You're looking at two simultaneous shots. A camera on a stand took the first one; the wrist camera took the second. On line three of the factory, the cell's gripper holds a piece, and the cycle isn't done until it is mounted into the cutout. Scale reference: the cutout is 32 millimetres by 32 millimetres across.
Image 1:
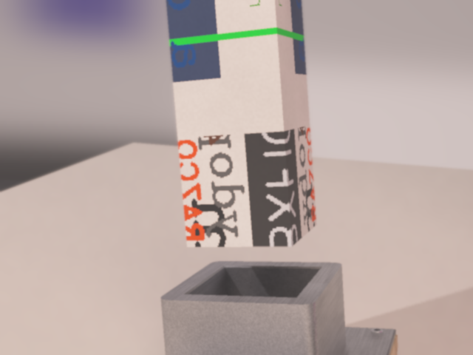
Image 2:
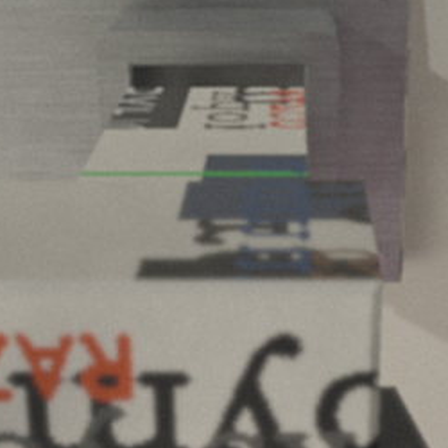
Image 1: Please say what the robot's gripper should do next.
It's lined up and straight, so slide it straight in.

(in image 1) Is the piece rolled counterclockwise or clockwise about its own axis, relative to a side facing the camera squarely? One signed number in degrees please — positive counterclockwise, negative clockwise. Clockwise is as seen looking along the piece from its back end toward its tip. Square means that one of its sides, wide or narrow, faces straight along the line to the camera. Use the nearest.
-18
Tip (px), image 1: (254, 235)
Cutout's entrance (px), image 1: (256, 279)
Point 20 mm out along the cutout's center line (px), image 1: (251, 213)
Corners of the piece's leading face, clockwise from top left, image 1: (187, 247), (224, 226), (316, 224), (292, 246)
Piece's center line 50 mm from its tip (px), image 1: (242, 65)
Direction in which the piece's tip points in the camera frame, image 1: [0.08, 0.99, 0.10]
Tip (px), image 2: (217, 173)
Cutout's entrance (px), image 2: (220, 152)
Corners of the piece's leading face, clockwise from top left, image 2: (127, 88), (303, 88), (302, 255), (135, 255)
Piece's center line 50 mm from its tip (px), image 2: (200, 264)
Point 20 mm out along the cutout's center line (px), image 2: (214, 181)
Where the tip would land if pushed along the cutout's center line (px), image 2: (221, 154)
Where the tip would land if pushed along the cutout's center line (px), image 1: (257, 279)
